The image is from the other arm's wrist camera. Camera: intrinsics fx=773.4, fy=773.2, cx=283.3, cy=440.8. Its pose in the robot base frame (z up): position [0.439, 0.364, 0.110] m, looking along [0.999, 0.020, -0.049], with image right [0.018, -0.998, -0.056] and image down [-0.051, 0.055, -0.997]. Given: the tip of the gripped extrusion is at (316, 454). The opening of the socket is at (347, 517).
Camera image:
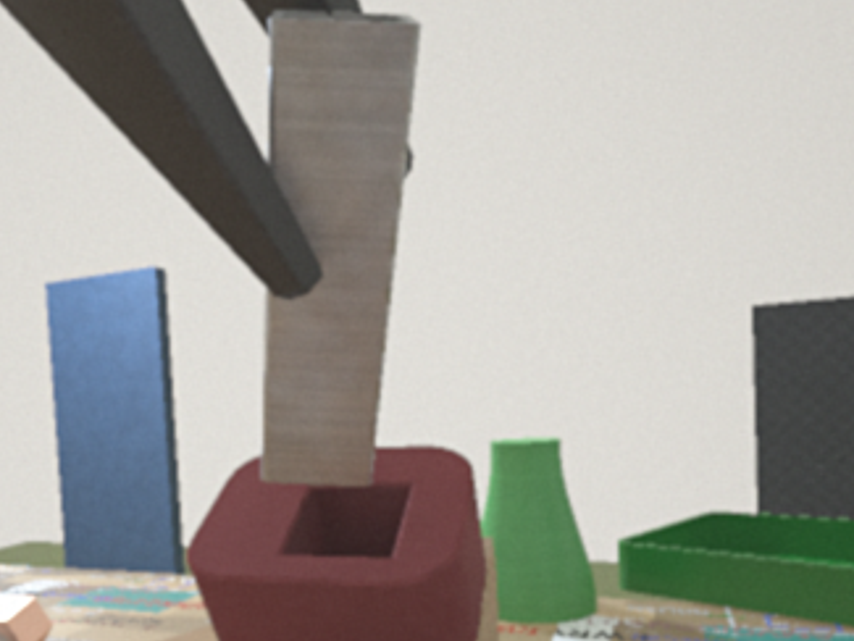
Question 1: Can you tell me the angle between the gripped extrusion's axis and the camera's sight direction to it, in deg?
57
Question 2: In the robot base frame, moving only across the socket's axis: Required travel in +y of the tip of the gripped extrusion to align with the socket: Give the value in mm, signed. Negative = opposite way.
-3.2
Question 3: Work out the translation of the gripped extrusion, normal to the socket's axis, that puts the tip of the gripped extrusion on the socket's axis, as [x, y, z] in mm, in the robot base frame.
[-4.8, -3.2, -1.9]
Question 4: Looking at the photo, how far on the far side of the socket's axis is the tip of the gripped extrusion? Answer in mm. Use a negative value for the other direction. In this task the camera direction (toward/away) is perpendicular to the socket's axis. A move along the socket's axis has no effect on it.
5.4
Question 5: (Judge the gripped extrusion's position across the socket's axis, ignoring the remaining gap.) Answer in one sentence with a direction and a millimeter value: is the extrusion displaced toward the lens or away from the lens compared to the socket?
It is displaced 5.4 mm away from the lens.
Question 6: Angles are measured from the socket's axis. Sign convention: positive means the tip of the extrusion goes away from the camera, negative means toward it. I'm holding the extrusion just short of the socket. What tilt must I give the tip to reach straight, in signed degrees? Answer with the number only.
-3
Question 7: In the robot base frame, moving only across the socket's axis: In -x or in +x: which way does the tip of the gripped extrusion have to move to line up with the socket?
-x
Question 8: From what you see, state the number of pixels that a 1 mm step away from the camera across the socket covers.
3.1
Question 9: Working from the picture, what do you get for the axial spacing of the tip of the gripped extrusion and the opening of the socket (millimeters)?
12.4
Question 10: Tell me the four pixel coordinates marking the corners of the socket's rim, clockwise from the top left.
(311, 485), (411, 484), (391, 555), (280, 552)
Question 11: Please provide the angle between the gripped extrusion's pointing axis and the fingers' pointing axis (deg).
35
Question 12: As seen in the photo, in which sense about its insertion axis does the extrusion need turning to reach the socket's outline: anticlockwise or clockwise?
clockwise
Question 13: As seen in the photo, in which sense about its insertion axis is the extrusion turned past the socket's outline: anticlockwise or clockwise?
anticlockwise
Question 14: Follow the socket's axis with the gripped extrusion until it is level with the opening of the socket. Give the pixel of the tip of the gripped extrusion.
(329, 505)
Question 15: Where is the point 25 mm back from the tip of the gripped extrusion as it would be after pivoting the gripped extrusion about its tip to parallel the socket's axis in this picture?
(286, 336)
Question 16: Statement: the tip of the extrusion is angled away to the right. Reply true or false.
false
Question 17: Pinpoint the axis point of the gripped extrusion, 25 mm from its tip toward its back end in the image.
(323, 334)
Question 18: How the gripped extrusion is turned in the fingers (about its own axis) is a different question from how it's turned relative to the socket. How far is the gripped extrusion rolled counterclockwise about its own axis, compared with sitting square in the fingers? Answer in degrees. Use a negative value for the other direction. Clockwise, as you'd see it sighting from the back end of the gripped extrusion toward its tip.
29
